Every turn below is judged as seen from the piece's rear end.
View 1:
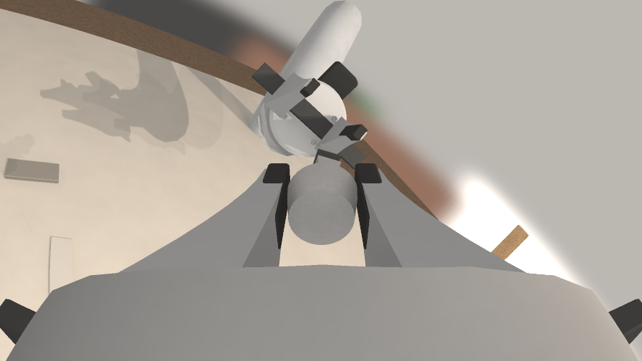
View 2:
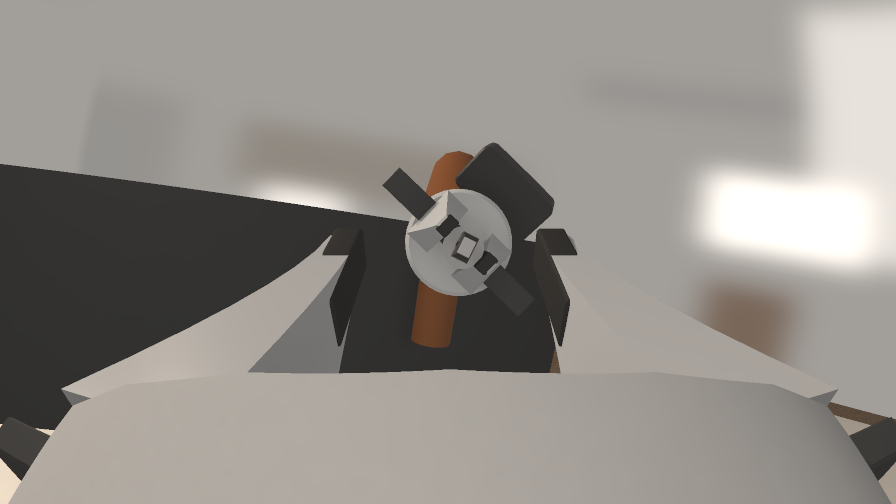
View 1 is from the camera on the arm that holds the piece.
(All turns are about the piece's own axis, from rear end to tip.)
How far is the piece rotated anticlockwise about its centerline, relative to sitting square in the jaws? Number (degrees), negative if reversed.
-17.5
